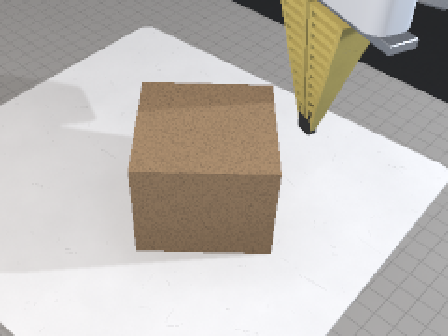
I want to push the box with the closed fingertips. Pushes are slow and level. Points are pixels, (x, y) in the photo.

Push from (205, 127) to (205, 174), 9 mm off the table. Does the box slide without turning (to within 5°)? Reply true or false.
true
